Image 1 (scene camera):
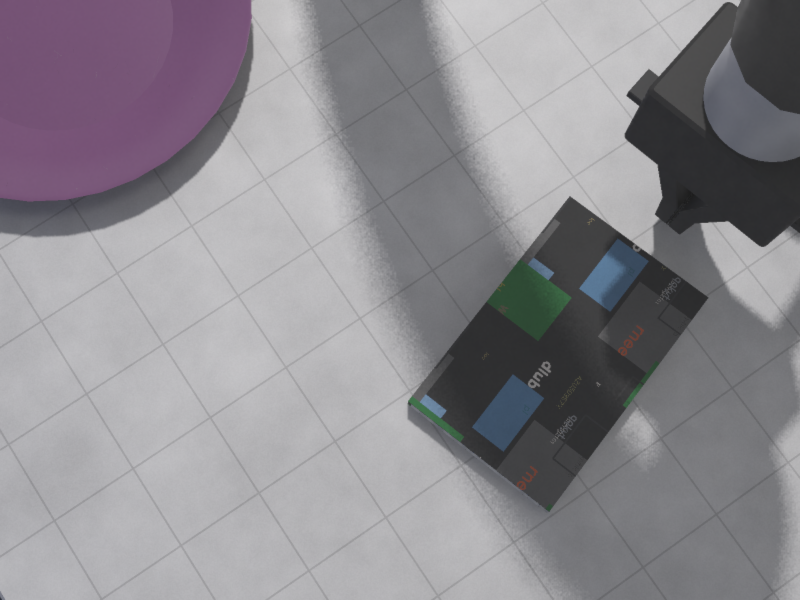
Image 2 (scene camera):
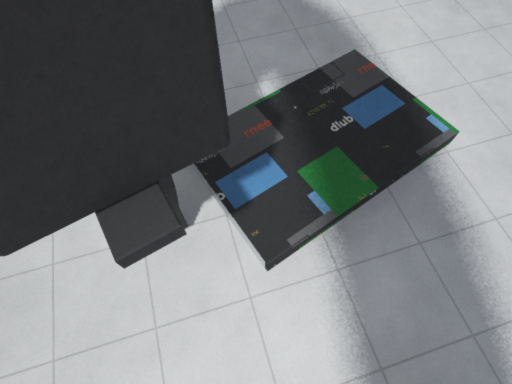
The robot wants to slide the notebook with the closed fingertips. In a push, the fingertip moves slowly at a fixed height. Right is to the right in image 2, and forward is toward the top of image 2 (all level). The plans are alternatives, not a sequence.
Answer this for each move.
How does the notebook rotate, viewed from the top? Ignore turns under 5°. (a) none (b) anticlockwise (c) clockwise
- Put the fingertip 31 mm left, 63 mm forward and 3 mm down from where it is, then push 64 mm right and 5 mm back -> b
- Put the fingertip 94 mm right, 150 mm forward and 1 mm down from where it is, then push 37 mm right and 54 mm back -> c
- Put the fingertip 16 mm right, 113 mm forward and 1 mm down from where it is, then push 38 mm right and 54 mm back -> b
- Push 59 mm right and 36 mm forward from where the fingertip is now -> a
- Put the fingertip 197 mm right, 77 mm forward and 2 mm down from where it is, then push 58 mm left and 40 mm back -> c
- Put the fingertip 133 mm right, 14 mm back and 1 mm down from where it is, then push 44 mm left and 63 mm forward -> a
